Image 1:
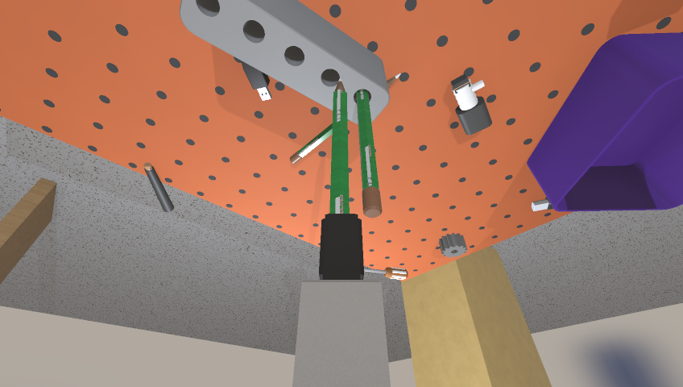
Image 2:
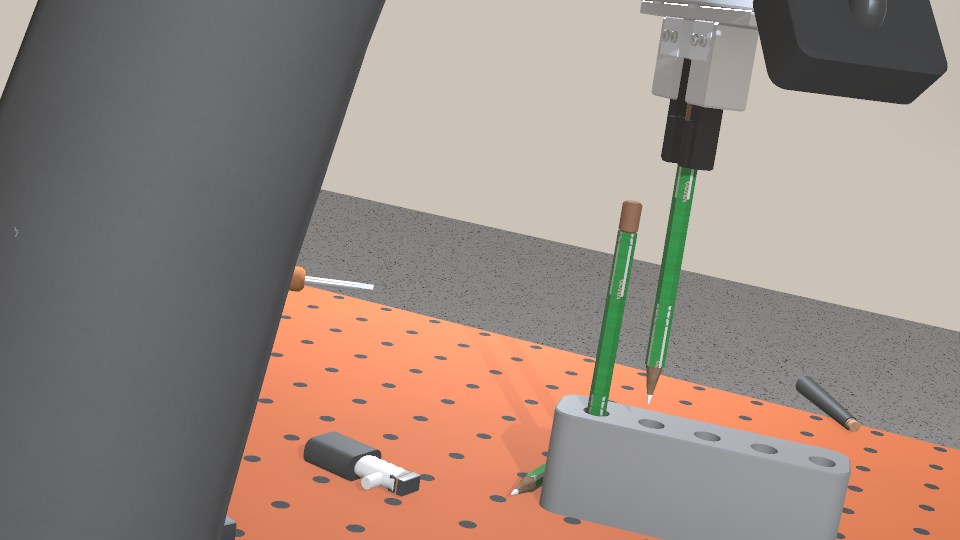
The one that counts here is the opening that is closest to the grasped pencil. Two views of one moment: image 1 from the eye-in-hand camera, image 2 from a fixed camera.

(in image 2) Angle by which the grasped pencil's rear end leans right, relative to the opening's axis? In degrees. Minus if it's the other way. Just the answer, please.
-1
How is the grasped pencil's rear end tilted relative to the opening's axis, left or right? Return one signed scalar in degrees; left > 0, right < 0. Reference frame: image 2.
1
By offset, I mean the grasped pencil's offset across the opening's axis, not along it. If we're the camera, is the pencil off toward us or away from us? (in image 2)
toward us
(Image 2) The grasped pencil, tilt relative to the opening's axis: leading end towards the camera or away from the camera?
Towards
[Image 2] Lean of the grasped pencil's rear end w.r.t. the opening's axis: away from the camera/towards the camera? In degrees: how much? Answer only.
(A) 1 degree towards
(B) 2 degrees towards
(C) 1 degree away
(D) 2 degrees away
D
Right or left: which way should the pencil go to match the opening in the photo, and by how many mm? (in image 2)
Right, 3.1 mm
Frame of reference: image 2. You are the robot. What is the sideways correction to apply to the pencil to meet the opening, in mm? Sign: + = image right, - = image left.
+3.1 mm
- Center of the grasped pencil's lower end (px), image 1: (340, 79)
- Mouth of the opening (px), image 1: (330, 78)
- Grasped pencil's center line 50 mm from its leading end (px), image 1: (339, 130)
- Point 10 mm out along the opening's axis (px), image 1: (330, 85)
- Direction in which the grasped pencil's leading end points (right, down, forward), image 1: [0.00, -0.78, 0.62]
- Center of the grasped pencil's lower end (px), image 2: (648, 403)
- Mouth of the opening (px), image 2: (651, 423)
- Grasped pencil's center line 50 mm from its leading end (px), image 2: (665, 298)
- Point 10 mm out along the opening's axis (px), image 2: (655, 403)
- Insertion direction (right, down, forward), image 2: [-0.15, 0.96, 0.22]
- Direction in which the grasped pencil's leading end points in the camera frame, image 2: [-0.14, 0.97, 0.19]
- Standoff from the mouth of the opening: 11.9 mm
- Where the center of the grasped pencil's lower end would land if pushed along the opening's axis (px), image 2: (643, 427)
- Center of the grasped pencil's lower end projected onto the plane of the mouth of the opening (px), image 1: (340, 69)
